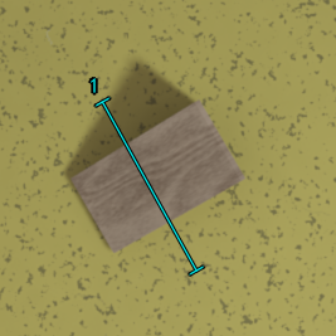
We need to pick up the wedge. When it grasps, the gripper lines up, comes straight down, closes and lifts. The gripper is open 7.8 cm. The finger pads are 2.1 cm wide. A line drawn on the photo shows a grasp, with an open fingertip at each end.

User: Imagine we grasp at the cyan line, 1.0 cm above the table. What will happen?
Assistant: It's held firmly, and lifts cleanly.
